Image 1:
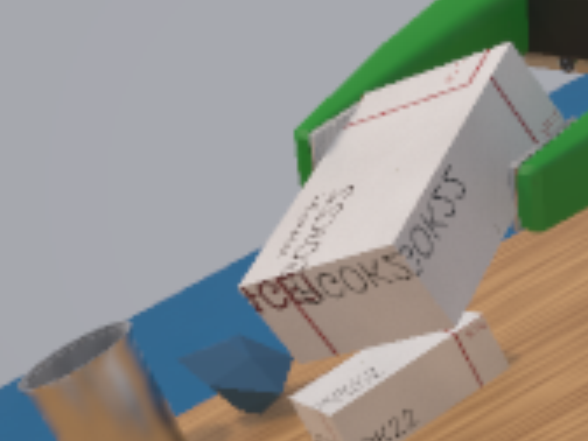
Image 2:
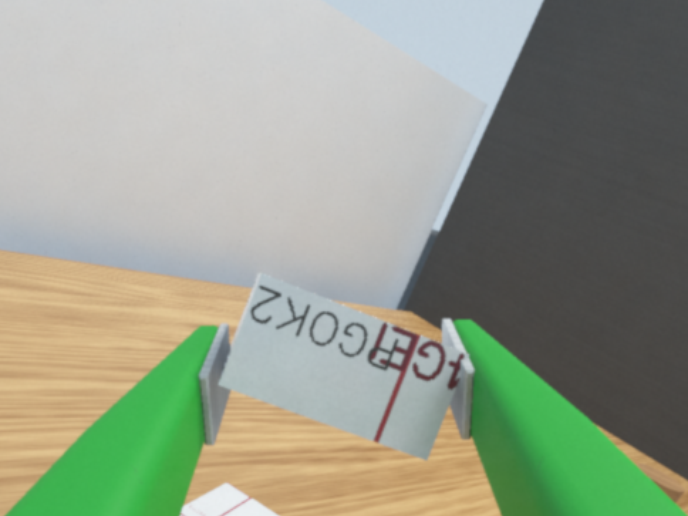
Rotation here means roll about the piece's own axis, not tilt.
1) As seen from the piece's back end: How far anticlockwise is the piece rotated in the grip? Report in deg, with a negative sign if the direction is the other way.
-23
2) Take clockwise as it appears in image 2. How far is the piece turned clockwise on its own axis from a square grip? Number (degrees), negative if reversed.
23
